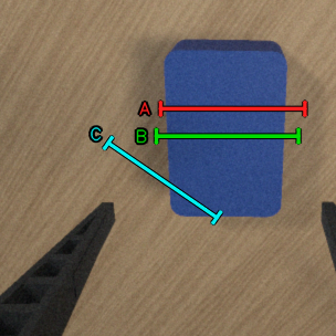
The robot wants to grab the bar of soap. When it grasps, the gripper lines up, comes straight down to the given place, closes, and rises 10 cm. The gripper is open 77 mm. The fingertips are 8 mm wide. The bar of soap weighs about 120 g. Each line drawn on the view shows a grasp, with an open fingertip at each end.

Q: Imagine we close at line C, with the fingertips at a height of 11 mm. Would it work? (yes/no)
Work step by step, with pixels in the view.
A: Open fingertips: [108, 142] and [216, 217]
Way in: clear.
The fingers overlap it by 17 mm from their tips.
They only catch its edge, so the first finger pushes it aside.
Answer: no
